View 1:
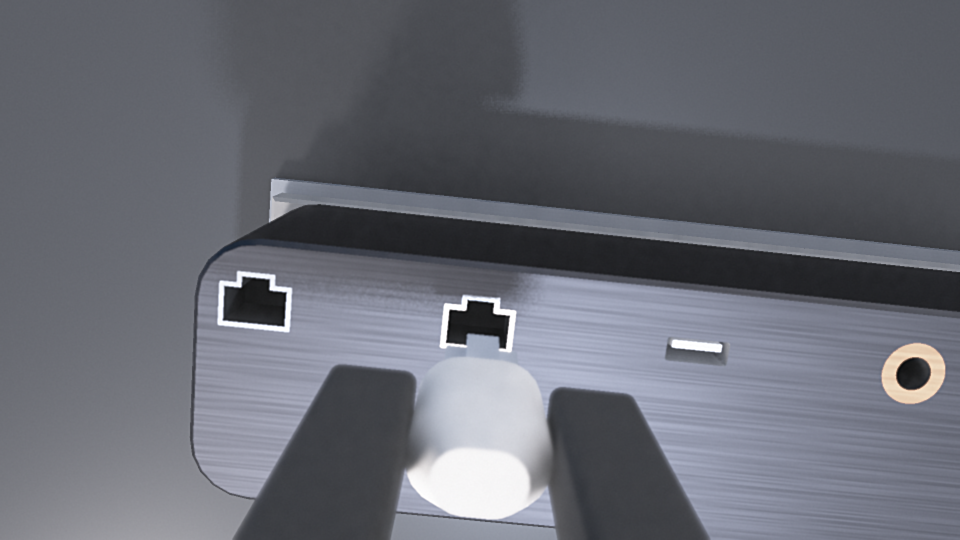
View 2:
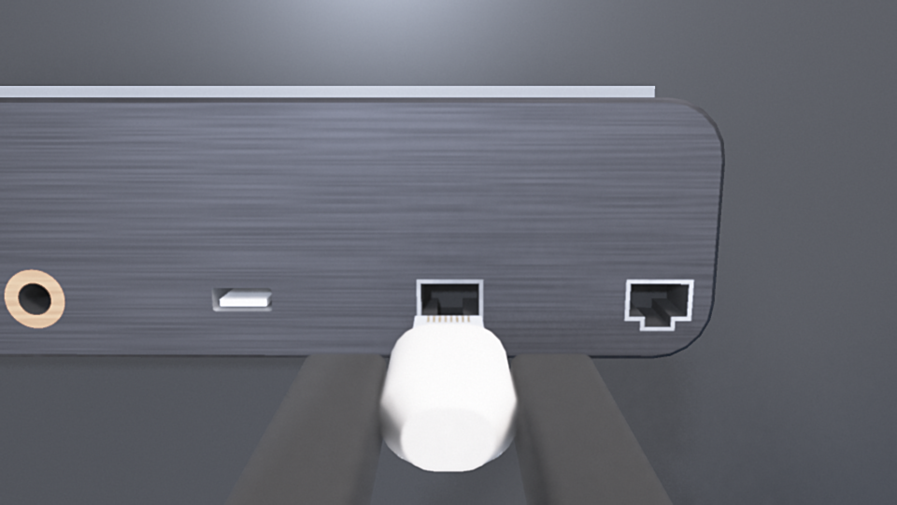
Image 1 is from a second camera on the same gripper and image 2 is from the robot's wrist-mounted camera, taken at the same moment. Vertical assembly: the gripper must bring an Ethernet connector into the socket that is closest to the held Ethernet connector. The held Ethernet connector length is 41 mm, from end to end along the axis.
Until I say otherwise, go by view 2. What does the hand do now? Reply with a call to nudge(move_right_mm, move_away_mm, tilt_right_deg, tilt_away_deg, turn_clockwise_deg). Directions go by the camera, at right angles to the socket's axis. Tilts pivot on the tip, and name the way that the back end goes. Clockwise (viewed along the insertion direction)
nudge(0.2, 0.0, 0, 0, 0)
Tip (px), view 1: (479, 367)
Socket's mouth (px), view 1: (477, 329)
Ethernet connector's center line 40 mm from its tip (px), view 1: (479, 479)
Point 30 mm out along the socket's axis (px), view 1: (478, 382)
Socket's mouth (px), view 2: (450, 299)
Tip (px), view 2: (448, 333)
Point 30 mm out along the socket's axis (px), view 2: (449, 347)
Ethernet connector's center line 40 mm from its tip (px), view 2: (448, 435)
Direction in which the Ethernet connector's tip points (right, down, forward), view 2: [0.00, -0.20, 0.98]
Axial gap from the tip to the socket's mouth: 22.7 mm
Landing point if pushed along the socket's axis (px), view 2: (449, 299)
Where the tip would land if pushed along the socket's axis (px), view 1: (478, 329)
